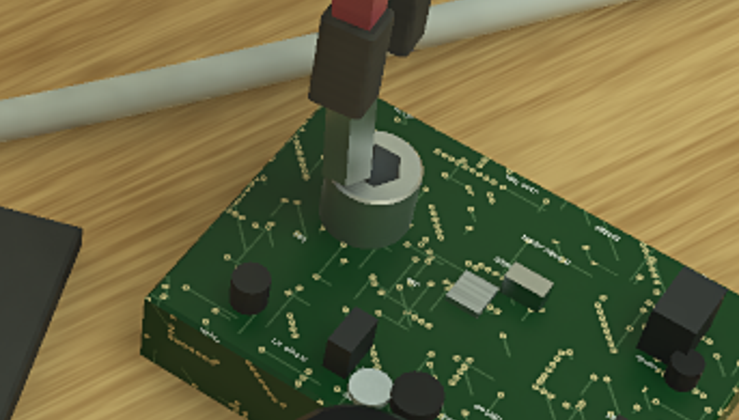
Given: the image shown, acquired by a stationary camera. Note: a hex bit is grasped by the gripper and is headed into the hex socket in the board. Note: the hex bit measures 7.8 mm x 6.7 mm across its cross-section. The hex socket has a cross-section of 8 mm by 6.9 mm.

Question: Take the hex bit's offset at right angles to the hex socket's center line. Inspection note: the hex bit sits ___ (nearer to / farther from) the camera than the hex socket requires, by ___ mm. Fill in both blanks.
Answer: Nearer to, 2.0 mm
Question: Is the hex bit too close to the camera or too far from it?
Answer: Too close
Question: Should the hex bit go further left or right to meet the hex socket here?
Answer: right
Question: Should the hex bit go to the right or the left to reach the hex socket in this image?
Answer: The right
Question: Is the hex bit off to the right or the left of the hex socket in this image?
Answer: The left
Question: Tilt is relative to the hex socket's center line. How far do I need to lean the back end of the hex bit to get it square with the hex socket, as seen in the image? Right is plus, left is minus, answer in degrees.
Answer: 5°
